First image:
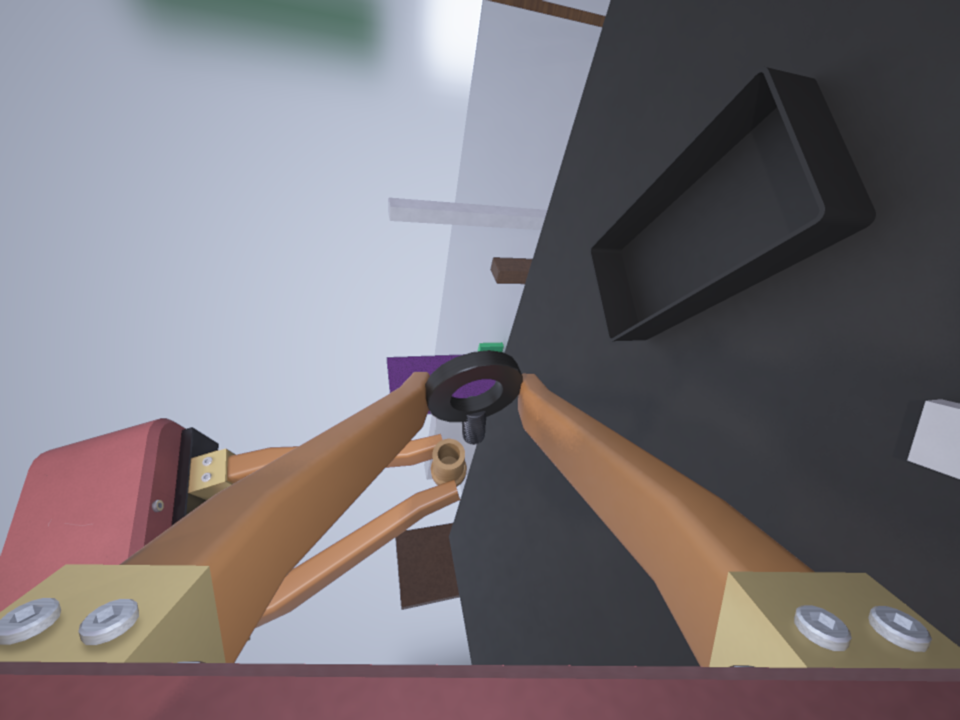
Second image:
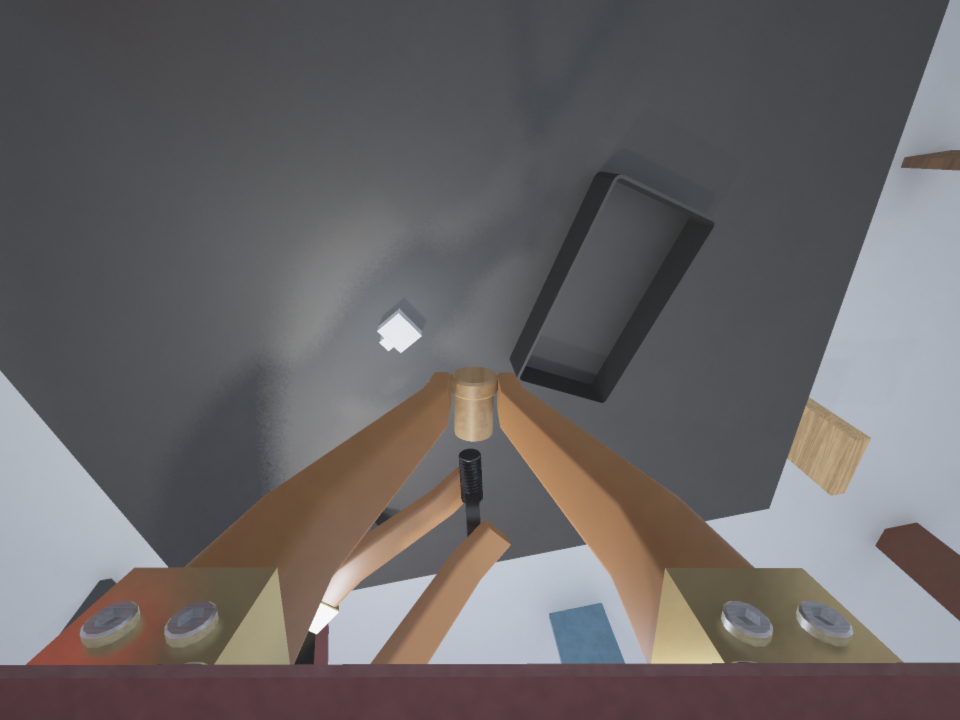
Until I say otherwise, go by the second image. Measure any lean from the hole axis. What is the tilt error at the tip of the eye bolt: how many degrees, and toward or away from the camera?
2° away from the camera

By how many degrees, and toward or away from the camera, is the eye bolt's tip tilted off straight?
2 degrees, away from the camera.

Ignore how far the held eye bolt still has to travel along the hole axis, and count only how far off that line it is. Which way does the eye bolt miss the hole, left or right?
left

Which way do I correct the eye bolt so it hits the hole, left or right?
right

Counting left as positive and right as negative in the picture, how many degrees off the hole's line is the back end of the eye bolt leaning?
-3°

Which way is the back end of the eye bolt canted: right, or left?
It's canted right.

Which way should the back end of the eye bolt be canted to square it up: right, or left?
It should be canted left.

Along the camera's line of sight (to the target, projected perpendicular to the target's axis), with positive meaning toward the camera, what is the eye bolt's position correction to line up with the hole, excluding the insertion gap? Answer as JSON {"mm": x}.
{"mm": 10.4}

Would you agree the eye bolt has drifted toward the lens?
No
